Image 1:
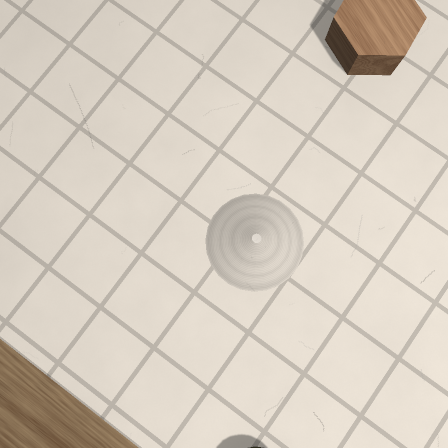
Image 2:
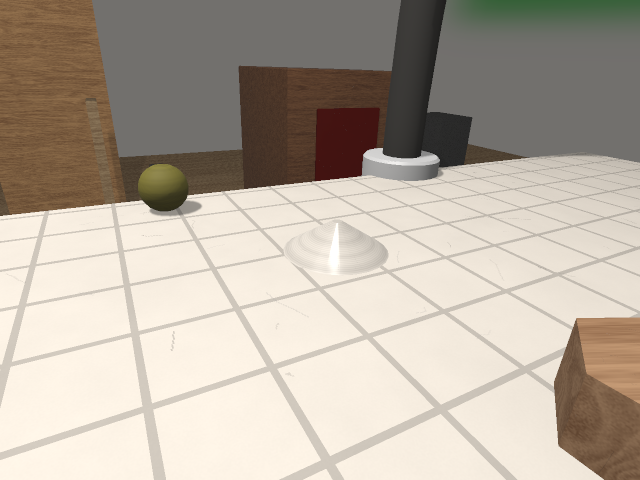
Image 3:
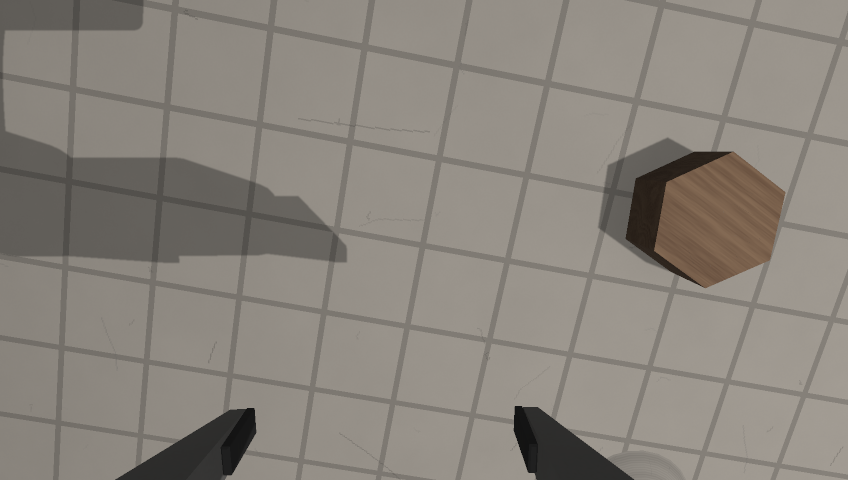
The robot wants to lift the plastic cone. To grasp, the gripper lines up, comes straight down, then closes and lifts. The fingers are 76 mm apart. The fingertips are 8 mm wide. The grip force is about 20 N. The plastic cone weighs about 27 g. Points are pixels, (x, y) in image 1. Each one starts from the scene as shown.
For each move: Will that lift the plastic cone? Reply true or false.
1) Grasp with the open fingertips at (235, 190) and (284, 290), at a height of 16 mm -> false
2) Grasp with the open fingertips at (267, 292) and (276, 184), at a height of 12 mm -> false
